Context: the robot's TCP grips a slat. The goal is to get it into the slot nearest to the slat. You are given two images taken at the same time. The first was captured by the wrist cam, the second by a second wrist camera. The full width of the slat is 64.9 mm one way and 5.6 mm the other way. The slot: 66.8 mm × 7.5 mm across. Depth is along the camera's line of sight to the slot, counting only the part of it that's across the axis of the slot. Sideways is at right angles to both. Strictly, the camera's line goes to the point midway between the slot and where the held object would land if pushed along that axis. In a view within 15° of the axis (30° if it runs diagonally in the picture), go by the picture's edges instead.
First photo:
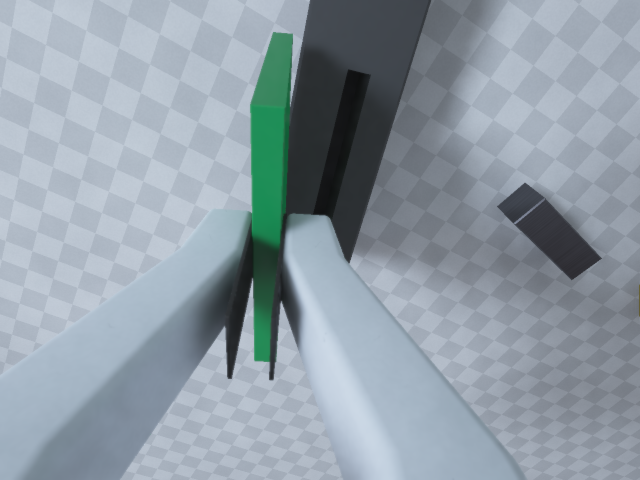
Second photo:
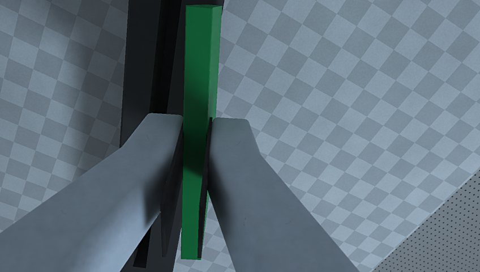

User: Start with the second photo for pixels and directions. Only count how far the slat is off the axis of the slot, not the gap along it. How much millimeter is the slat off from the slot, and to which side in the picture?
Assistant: 21 mm to the right
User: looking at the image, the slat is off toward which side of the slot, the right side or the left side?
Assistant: the right side
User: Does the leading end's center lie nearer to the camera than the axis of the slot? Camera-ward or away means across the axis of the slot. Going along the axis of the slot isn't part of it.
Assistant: No
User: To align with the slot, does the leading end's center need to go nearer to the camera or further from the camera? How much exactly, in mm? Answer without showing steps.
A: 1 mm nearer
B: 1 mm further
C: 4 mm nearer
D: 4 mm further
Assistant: C
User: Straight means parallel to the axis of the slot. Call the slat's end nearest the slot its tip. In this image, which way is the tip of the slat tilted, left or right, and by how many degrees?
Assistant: Right, 3 degrees
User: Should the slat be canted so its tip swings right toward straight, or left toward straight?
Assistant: Left
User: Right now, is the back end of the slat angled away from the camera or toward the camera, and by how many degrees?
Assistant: Toward the camera, 7 degrees
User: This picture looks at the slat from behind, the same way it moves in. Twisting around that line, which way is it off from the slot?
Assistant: Counterclockwise.
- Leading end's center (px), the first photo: [279, 142]
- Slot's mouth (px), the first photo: [334, 170]
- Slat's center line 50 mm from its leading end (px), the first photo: [269, 231]
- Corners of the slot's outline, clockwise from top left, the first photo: [348, 69], [370, 74], [323, 251], [304, 248]
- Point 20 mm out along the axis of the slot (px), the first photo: [338, 192]
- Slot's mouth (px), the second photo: [164, 57]
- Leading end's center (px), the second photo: [210, 90]
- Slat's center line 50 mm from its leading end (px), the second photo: [198, 134]
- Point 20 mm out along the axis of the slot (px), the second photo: [154, 73]
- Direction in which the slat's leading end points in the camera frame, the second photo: [-0.02, -0.37, 0.93]
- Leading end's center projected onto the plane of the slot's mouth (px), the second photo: [211, 85]
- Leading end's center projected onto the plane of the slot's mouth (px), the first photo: [281, 137]
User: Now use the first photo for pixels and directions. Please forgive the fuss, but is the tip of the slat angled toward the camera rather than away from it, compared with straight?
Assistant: Yes
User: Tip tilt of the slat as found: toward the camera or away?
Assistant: As found, the tip is tilted 7° toward the camera.
